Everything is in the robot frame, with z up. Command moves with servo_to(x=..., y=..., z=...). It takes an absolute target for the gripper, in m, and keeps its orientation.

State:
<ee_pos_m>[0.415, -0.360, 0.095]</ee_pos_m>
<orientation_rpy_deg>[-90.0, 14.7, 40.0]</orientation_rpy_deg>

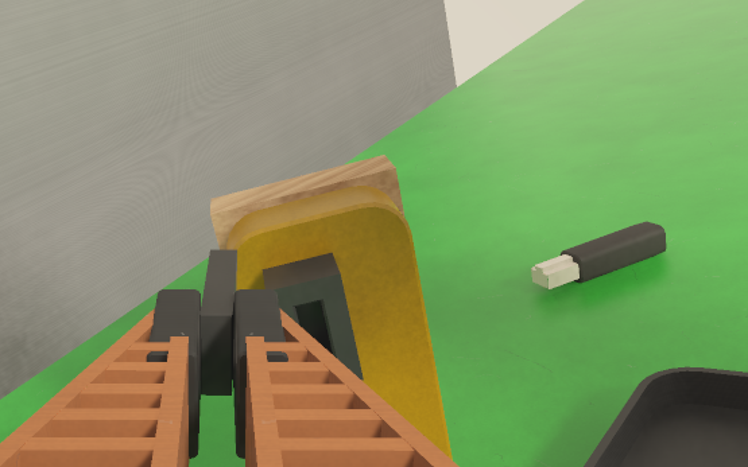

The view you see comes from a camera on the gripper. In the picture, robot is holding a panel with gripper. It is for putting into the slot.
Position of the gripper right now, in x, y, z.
[0.415, -0.360, 0.095]
